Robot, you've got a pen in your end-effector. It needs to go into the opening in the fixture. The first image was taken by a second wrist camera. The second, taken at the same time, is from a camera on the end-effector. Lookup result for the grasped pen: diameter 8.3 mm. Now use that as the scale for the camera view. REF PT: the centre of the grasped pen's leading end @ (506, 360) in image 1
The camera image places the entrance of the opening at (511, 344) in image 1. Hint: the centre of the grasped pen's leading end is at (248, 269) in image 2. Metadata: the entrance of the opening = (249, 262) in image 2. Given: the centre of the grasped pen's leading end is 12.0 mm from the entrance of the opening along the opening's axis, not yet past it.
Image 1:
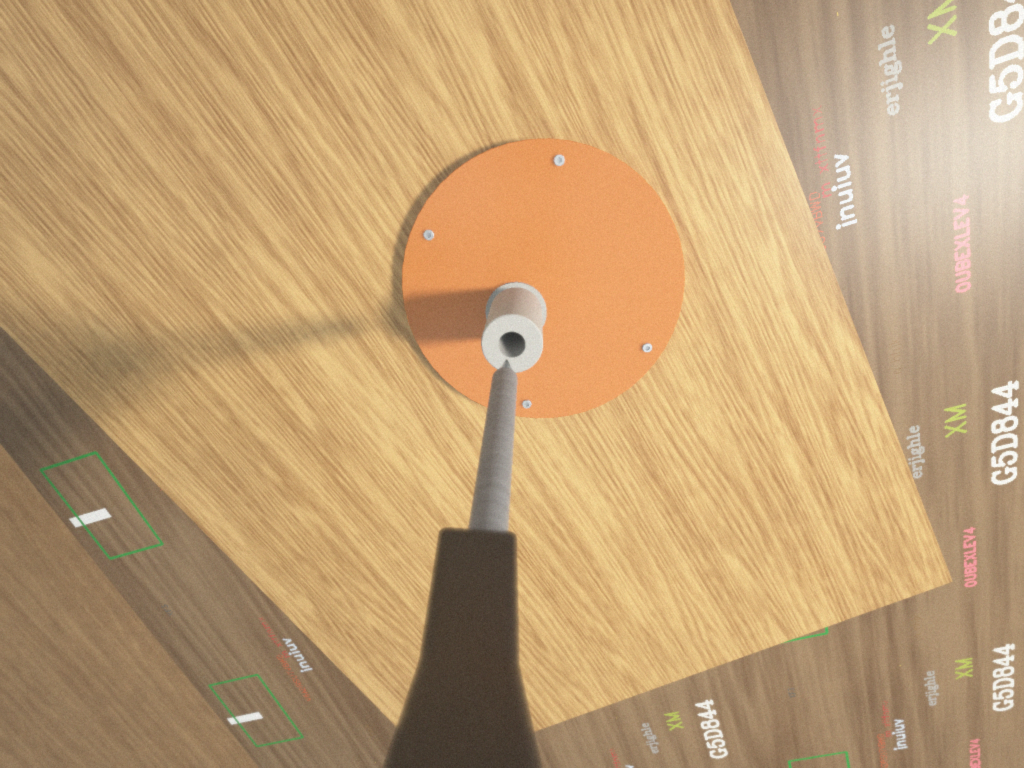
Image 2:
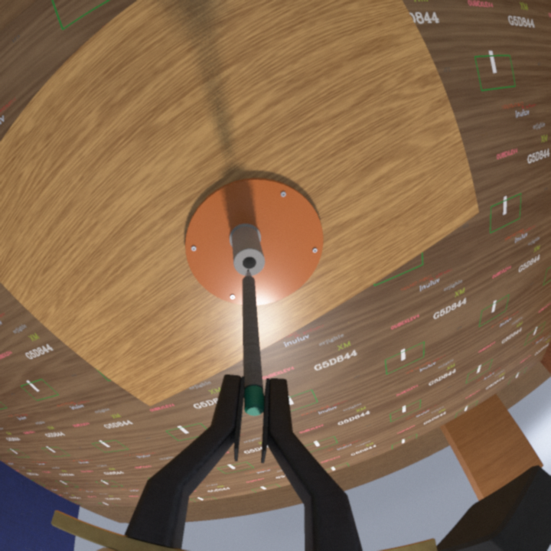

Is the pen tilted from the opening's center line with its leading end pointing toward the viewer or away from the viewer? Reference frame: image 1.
Toward
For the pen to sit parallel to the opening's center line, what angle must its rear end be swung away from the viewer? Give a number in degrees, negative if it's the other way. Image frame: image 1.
-3
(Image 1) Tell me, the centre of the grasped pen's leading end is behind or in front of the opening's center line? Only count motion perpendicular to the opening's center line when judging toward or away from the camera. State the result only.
Behind
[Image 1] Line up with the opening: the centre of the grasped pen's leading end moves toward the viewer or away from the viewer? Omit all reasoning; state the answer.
Toward
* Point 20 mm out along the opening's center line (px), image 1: (509, 364)
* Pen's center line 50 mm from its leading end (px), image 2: (250, 316)
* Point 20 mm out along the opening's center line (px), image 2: (251, 277)
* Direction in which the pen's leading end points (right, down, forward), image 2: [-0.08, -0.51, 0.86]
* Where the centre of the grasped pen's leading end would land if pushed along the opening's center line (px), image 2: (246, 261)
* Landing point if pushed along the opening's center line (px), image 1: (508, 349)
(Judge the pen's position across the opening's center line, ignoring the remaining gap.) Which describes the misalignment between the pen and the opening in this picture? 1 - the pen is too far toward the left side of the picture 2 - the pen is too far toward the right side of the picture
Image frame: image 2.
1
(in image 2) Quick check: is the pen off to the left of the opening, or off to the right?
It's off to the left.
